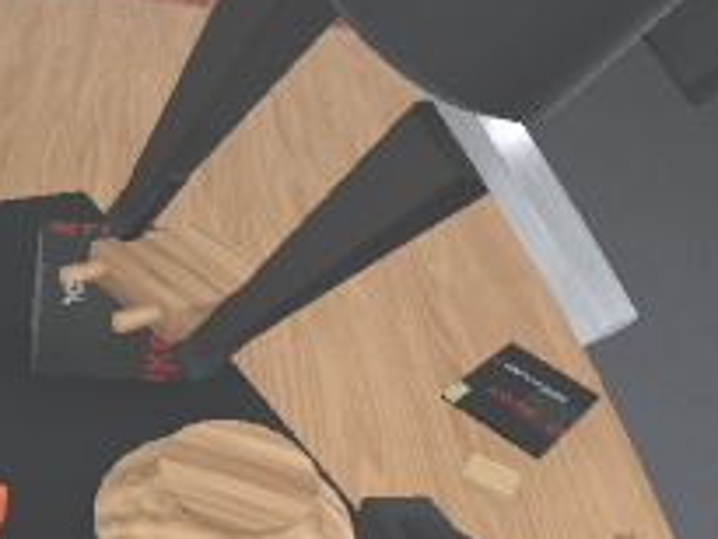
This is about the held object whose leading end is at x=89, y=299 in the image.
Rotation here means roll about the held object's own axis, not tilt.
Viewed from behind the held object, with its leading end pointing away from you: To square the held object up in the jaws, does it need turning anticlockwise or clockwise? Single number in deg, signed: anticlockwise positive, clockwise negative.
29.3

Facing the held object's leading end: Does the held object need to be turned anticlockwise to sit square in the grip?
no

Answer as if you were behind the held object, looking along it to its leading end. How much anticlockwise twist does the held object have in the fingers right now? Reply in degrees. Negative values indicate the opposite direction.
-29.3

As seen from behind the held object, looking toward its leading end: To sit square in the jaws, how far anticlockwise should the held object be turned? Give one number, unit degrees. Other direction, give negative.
29.3
